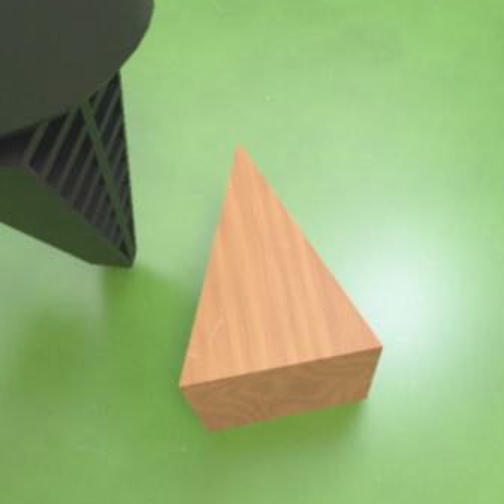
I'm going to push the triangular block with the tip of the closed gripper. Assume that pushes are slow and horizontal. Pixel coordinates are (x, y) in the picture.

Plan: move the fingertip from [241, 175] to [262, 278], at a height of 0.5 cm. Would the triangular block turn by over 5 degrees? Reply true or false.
false

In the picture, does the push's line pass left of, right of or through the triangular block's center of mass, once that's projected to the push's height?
Through it

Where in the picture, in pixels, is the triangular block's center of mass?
[270, 314]

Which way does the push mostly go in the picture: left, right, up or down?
down
